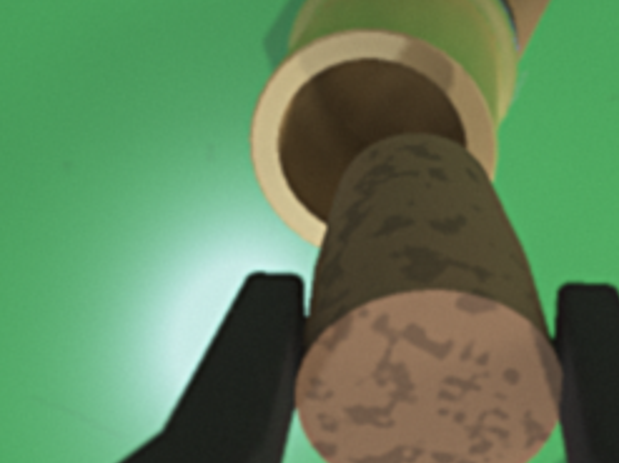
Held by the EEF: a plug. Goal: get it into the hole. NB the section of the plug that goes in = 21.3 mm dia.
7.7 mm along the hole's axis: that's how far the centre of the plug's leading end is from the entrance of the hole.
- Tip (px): [414, 202]
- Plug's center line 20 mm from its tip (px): [423, 313]
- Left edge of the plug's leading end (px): [338, 187]

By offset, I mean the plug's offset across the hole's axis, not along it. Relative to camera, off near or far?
Far

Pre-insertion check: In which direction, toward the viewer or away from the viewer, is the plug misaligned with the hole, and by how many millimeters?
Away from the viewer, 1 mm
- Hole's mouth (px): [371, 150]
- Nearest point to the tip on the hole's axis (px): [363, 174]

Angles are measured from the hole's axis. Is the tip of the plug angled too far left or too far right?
Too far left

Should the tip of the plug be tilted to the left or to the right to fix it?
The tip should be tilted to the right.
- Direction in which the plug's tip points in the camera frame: [-0.01, -0.48, 0.88]
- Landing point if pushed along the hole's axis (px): [420, 176]
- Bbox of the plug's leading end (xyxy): [337, 133, 492, 266]

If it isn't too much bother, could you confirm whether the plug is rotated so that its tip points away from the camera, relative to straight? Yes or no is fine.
No

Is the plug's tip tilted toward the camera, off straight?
Yes.
